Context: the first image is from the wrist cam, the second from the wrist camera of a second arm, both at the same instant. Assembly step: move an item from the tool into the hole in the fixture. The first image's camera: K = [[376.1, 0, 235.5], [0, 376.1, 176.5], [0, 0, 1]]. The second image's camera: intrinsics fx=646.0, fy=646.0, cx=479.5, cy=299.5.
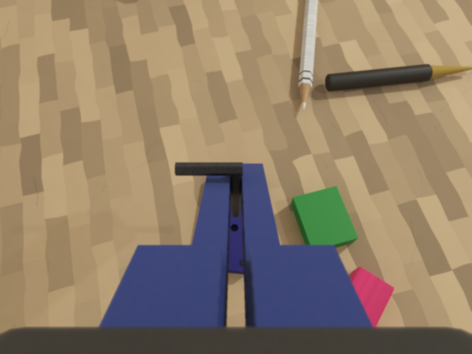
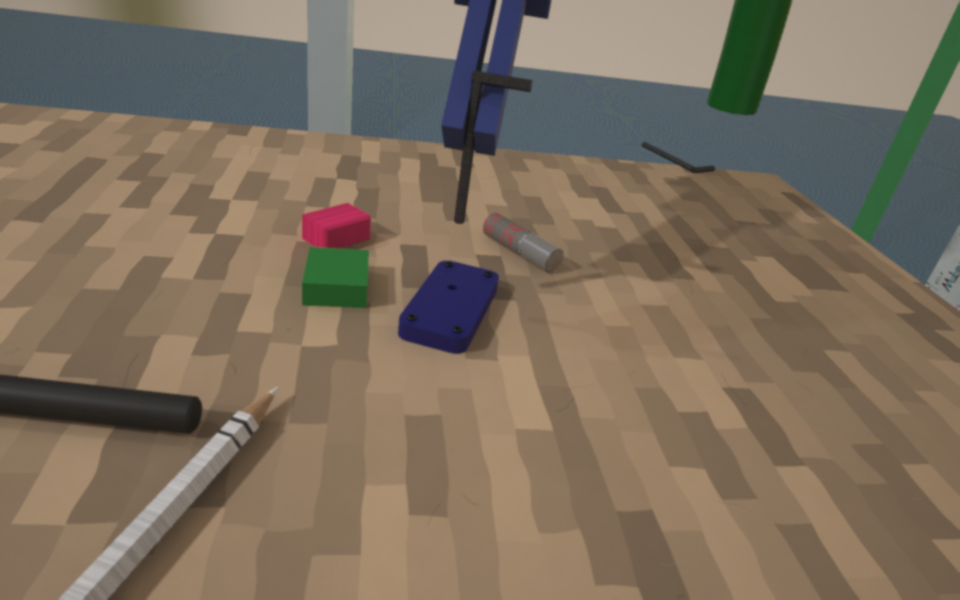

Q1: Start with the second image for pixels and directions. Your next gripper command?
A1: Swing the item's rear end 4 degrees toward the camera, pivoting on its tip. Roll it 7 degrees clockwise, as seen from its rear end. Shift the item 0.7 mm right and 2.2 mm toward the camera. Then guide it straight in.
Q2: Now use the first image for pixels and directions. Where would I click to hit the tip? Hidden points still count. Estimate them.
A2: (235, 213)
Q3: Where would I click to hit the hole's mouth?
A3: (234, 227)
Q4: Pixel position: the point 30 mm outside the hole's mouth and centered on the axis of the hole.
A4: (234, 210)
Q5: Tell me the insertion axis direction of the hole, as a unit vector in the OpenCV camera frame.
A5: [0.00, 0.42, 0.91]
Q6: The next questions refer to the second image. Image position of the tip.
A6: (458, 222)
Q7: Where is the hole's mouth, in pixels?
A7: (452, 287)
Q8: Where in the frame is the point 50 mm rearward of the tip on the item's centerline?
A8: (473, 108)
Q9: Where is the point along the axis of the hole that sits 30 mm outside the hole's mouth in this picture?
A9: (459, 229)
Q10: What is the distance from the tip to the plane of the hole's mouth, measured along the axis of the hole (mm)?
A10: 32.3 mm
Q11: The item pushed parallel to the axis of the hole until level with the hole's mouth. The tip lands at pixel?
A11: (451, 284)
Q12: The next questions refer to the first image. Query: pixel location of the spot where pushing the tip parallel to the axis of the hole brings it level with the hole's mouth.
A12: (236, 231)
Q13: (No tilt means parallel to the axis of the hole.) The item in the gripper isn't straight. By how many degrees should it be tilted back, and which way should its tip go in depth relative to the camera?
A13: 4°, tip toward the camera
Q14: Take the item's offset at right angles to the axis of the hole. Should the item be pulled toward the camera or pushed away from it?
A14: pushed
